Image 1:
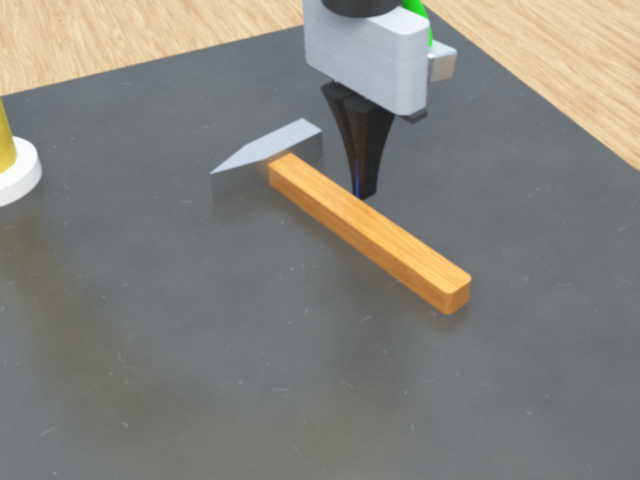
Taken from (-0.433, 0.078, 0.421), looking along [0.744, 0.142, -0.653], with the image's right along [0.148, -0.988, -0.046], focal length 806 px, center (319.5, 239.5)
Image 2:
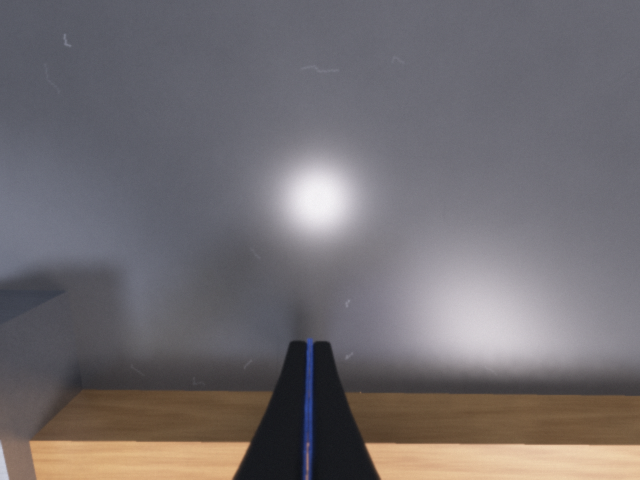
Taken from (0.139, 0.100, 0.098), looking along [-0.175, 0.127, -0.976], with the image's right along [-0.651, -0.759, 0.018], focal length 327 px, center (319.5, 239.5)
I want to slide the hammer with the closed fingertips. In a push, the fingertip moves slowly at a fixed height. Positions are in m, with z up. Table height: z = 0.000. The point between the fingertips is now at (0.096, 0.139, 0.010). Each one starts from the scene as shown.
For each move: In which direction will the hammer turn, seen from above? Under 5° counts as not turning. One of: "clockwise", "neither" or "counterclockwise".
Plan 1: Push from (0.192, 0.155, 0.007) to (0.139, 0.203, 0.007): neither
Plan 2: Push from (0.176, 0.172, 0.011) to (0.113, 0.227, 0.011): neither
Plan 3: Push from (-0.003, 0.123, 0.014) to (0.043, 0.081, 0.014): counterclockwise
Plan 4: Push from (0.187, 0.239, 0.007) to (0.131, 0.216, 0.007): neither
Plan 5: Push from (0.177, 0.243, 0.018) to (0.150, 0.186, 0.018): clockwise
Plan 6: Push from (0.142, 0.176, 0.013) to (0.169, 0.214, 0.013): counterclockwise
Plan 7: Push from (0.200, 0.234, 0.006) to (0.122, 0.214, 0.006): neither
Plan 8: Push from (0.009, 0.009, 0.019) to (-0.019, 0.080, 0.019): clockwise
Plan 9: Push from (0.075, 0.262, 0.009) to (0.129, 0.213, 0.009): neither
